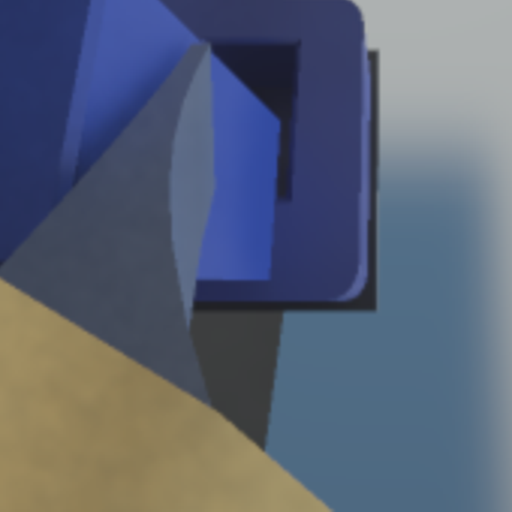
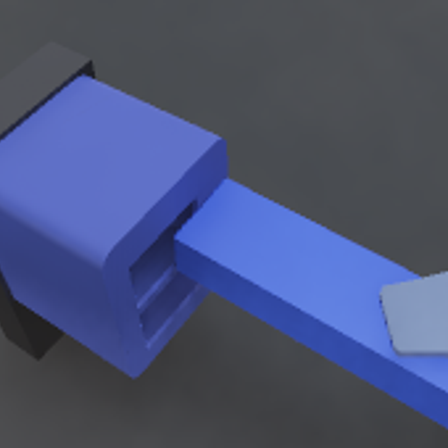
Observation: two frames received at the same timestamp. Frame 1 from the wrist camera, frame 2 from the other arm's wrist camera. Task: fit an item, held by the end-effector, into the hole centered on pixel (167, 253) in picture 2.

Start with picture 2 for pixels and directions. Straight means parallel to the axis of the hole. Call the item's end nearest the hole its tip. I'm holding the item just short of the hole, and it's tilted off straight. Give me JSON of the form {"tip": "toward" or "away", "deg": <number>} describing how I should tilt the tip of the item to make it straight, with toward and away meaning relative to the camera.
{"tip": "away", "deg": 3}

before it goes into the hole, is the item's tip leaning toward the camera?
yes

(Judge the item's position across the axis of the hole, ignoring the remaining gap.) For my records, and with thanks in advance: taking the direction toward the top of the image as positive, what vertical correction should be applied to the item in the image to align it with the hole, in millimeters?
-11 mm

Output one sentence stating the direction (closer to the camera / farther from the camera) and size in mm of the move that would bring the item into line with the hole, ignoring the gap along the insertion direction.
Move it 7 mm closer to the camera.
